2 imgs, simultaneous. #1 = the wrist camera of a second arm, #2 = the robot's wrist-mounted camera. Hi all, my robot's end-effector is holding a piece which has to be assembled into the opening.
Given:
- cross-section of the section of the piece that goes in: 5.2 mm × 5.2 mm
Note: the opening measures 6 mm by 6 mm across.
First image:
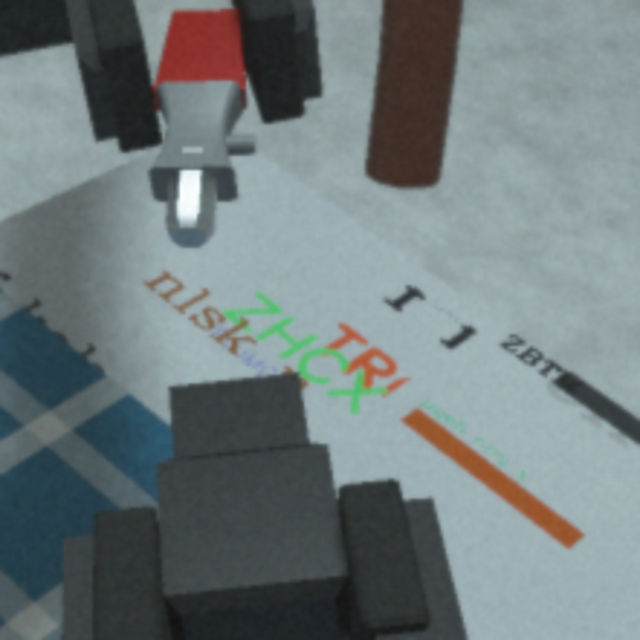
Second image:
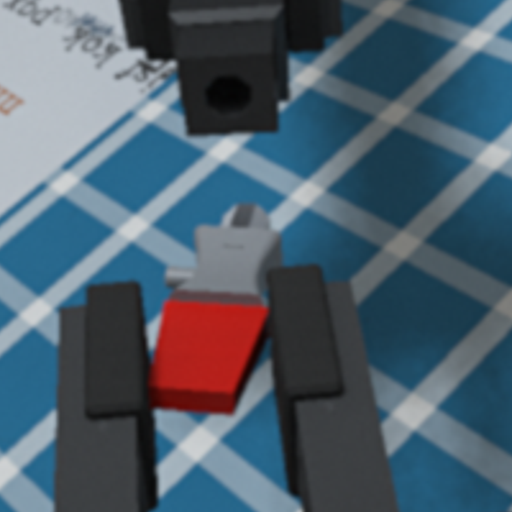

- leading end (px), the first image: [189, 238]
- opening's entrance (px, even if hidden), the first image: [238, 418]
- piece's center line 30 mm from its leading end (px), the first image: [205, 35]
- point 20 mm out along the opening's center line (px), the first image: [221, 266]
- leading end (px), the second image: [249, 218]
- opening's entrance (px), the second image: [228, 96]
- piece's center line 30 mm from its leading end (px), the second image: [197, 381]
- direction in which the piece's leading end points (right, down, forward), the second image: [0.20, -0.42, 0.89]
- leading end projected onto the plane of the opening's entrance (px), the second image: [252, 98]
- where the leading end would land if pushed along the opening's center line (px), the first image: [206, 425]

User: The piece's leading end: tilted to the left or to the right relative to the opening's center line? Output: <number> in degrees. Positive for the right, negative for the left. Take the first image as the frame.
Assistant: -8

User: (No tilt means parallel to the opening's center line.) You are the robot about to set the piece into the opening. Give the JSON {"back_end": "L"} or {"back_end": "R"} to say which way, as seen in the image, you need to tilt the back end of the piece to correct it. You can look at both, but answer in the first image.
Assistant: {"back_end": "L"}

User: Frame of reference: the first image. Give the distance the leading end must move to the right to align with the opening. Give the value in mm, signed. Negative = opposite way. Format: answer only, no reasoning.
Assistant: 3.1

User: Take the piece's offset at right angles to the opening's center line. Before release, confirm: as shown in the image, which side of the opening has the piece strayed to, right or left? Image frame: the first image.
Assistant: Left

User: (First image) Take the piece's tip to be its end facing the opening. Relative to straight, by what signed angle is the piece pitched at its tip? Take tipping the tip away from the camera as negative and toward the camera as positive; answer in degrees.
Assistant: -8°

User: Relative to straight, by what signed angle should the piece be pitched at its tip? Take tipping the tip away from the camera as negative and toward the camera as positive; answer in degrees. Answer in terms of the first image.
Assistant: +8°

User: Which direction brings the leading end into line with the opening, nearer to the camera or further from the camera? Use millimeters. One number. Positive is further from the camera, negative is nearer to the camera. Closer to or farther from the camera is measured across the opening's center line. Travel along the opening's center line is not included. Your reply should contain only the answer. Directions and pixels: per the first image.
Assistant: -0.6

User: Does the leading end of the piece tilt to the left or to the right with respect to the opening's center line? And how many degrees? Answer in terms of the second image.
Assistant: right, 9 deg

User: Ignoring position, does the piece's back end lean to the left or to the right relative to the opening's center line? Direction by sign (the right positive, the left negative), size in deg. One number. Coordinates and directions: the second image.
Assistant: -9
